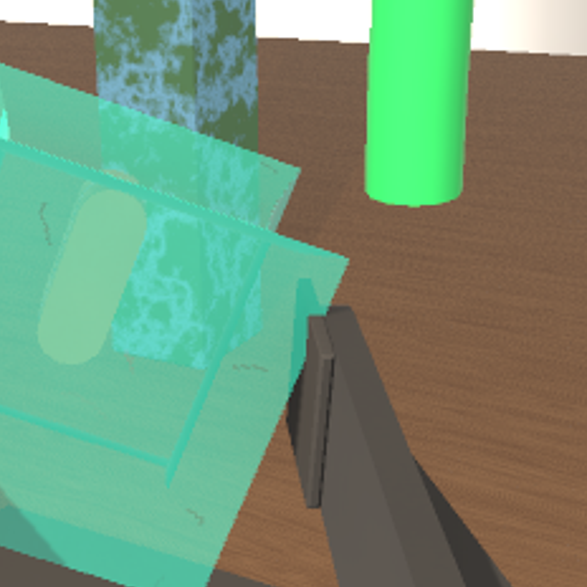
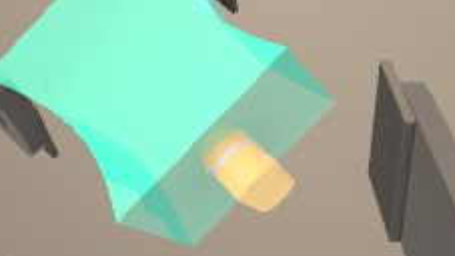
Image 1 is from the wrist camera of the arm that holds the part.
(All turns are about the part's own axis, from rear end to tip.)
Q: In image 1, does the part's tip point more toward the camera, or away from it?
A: away

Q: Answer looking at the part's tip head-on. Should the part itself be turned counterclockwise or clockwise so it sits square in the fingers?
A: clockwise
